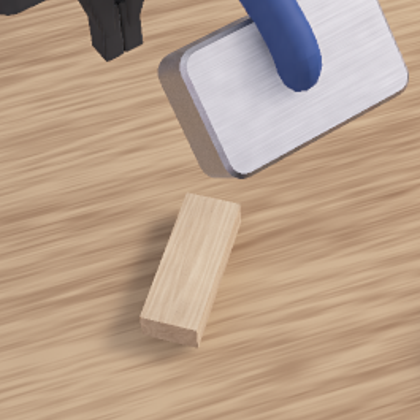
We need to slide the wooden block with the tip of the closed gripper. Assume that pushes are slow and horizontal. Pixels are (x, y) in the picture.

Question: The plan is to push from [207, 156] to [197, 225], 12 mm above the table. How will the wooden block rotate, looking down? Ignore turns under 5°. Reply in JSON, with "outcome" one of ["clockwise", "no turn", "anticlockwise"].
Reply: {"outcome": "no turn"}
